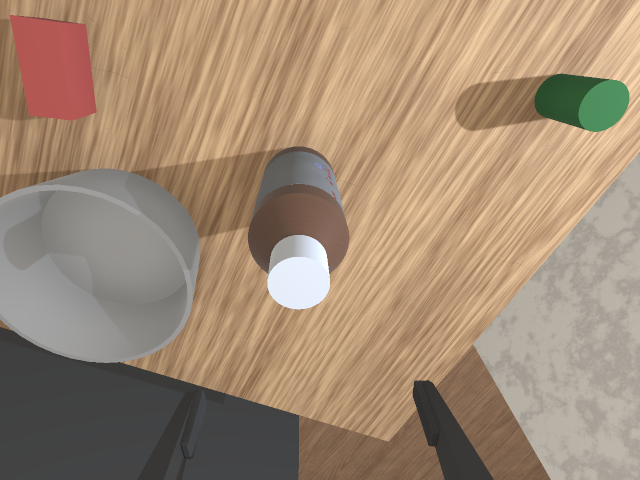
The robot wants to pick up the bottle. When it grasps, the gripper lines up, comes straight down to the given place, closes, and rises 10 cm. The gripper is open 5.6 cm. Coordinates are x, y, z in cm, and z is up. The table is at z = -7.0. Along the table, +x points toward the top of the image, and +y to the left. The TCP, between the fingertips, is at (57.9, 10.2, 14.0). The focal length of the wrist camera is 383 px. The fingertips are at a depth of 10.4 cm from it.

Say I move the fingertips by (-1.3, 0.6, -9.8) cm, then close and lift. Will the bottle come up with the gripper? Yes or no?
Yes

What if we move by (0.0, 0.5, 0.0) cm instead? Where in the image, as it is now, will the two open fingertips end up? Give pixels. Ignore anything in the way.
(185, 396) and (393, 387)

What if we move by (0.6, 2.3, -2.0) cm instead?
(142, 332) and (325, 325)

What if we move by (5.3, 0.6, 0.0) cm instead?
(139, 216) and (410, 208)

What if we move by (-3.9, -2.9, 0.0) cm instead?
(313, 479) and (486, 470)

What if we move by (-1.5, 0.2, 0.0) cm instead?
(204, 434) and (398, 424)

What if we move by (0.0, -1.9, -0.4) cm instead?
(276, 381) and (474, 373)

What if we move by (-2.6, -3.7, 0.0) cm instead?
(341, 452) and (522, 442)

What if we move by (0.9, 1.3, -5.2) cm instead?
(197, 265) and (345, 261)
